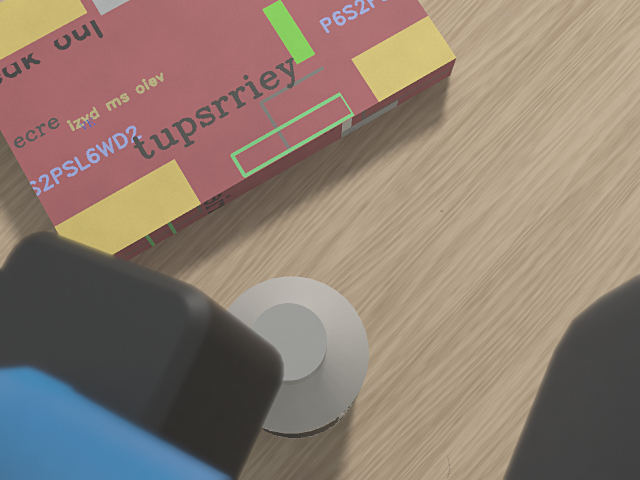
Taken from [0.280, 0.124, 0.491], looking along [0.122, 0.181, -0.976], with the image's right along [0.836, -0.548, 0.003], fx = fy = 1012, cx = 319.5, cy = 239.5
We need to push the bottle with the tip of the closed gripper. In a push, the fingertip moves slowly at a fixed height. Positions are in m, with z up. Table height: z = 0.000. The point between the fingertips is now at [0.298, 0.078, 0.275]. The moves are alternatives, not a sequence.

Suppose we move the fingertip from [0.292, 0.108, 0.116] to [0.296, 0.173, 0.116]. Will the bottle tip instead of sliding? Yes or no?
Yes

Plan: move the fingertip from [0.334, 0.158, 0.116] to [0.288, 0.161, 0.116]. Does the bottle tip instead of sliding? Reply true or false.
true
